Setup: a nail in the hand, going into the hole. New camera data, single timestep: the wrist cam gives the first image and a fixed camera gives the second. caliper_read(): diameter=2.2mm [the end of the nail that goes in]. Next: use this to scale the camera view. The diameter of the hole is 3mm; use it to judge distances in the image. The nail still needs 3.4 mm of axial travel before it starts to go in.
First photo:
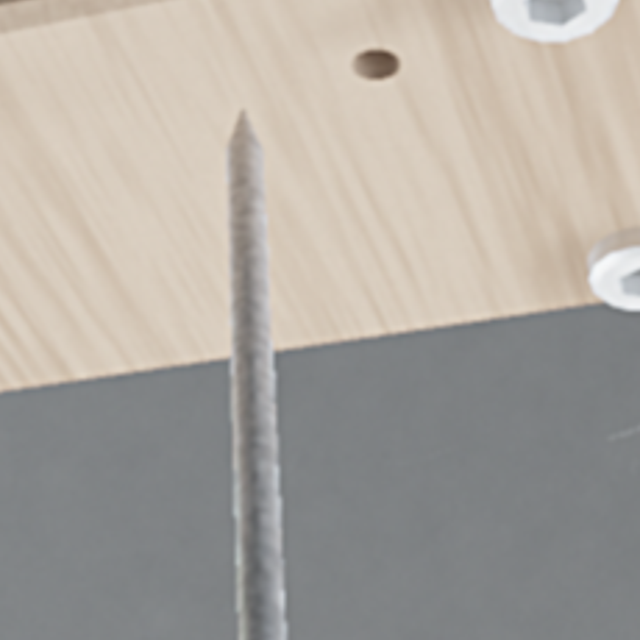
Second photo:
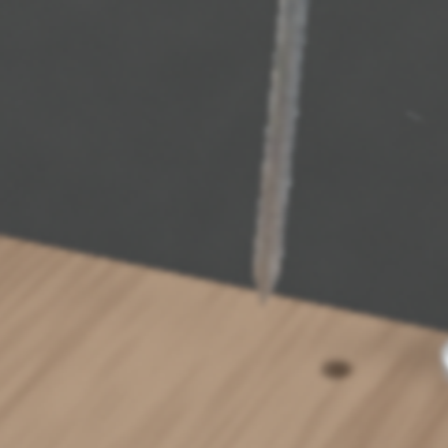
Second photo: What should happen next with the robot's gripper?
Tilt the nail's tail end 6° to the left and 3° nearer to the camera, pivoting on its tip. Shift the nail 6.0 mm to the right and 4.9 mm nearer to the camera. Then push it straight in.
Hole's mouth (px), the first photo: (376, 64)
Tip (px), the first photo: (242, 110)
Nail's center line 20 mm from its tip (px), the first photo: (252, 377)
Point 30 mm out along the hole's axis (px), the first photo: (382, 512)
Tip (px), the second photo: (262, 305)
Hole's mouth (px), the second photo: (335, 369)
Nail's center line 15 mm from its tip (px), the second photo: (279, 144)
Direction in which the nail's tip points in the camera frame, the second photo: [-0.07, 0.93, 0.36]
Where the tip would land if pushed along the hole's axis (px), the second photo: (263, 339)
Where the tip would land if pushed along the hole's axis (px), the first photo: (244, 66)
